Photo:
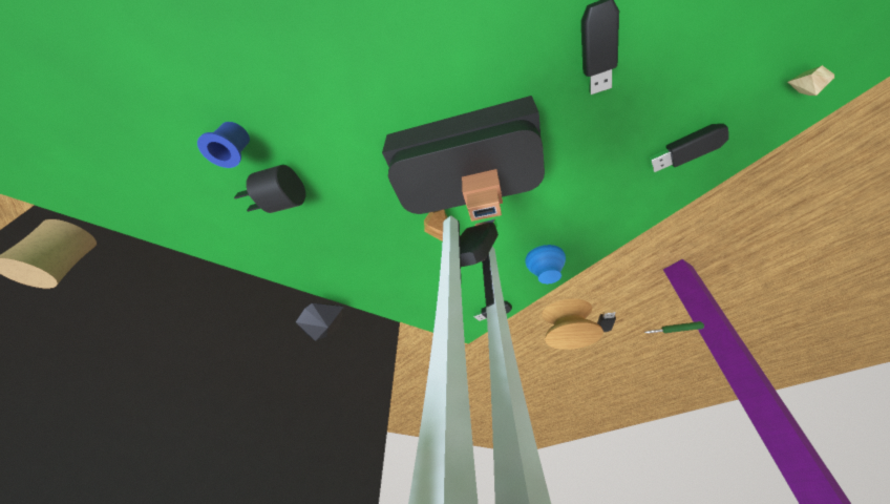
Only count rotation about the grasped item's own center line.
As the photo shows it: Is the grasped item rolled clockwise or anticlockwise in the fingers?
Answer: clockwise
